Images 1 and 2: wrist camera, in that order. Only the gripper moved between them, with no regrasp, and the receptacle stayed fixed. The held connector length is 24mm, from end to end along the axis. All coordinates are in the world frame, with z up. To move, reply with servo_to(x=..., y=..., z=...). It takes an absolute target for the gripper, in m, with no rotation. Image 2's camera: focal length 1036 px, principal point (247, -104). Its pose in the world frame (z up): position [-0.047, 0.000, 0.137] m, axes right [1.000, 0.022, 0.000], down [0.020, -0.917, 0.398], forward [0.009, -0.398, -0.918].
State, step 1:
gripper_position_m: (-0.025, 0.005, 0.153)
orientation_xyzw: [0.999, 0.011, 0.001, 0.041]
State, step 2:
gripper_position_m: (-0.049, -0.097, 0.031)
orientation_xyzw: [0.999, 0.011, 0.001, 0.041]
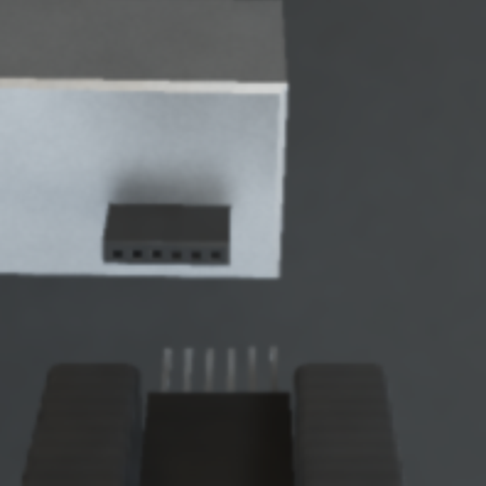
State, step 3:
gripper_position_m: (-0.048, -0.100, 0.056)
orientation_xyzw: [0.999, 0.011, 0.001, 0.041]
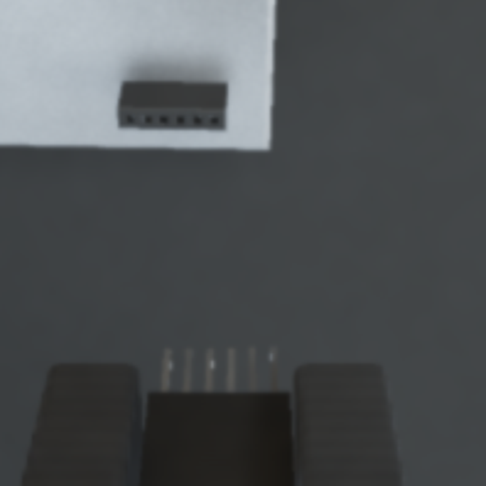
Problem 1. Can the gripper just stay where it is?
servo_to(x=-0.048, y=-0.100, z=0.056)
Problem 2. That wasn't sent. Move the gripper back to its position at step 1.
servo_to(x=-0.025, y=0.005, z=0.153)
